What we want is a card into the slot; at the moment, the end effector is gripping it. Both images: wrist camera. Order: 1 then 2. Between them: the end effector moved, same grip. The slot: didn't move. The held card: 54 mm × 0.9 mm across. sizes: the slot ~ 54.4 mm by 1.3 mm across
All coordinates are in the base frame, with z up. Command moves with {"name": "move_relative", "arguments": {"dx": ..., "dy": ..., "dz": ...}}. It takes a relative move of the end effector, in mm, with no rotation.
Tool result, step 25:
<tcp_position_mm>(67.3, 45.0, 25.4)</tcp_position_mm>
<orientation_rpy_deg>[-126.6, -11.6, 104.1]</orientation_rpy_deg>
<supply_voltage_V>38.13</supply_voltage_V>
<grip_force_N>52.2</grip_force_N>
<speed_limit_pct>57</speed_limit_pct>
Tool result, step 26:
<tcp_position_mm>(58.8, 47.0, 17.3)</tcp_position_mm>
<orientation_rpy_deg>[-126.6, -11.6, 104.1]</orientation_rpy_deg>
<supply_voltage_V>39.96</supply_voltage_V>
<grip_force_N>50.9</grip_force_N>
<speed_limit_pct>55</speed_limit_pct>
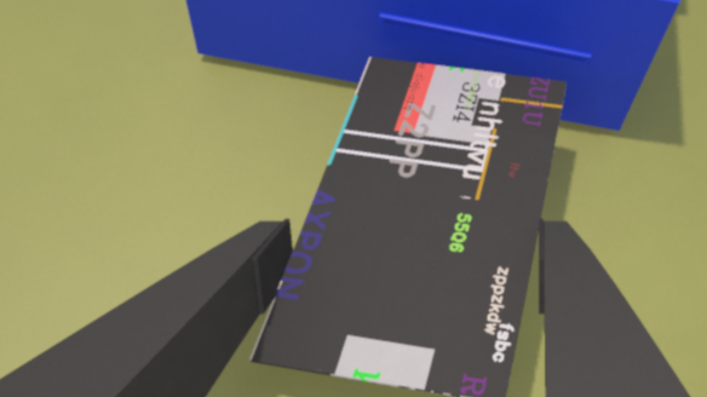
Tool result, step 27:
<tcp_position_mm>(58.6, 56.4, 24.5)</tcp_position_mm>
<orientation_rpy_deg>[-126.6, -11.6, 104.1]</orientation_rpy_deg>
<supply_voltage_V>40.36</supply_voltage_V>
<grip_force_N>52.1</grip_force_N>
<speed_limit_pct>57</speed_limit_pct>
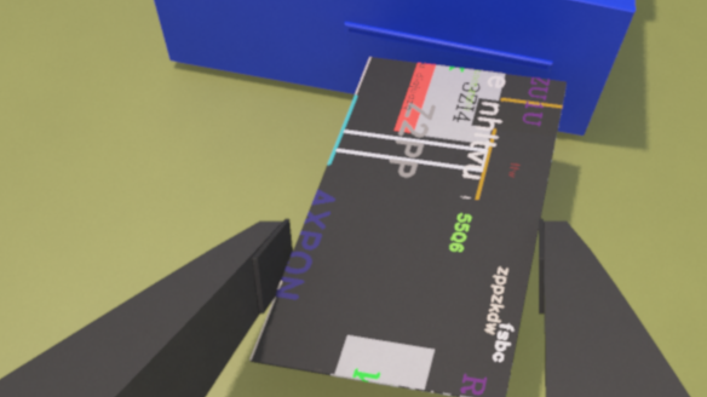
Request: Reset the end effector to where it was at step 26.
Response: {"name": "move_relative", "arguments": {"dx": 0.2, "dy": -9.4, "dz": -7.2}}
